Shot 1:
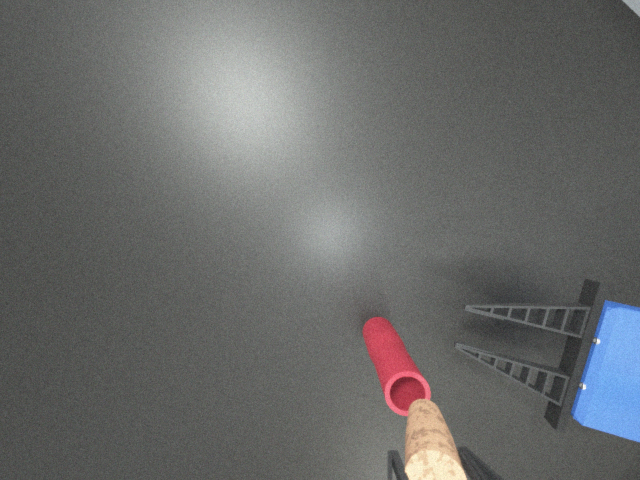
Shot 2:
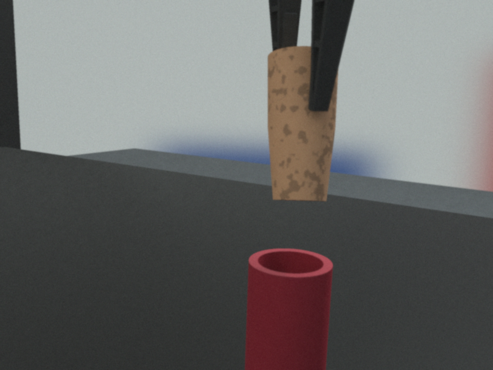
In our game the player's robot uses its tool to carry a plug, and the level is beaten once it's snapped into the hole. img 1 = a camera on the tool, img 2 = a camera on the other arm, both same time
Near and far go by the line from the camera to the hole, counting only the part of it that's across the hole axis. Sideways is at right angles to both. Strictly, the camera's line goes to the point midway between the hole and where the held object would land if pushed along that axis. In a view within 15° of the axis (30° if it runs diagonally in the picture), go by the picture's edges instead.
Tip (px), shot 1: (424, 414)
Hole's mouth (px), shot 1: (407, 393)
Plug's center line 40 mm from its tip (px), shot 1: (433, 470)
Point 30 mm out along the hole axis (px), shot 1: (423, 426)
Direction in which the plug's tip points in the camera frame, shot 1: [0.27, 0.03, 0.96]
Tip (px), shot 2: (299, 200)
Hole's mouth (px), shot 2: (290, 261)
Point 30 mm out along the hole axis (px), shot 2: (295, 171)
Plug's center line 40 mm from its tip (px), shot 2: (302, 74)
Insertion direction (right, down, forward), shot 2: [-0.03, 0.98, 0.19]
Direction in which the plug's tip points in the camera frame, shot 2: [-0.03, 1.00, -0.04]
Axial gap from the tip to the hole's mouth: 21 mm
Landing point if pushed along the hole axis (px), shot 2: (295, 265)
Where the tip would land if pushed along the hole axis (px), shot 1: (413, 392)
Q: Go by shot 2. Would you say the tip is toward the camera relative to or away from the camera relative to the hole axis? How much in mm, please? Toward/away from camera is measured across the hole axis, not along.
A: Toward, 3 mm
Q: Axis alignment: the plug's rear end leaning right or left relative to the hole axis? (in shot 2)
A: Left
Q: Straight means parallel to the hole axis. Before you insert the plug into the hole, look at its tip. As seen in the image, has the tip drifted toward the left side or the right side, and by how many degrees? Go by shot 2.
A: The right side, 1.6 degrees
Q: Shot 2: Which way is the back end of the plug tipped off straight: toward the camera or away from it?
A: The back end is tipped away from the camera.
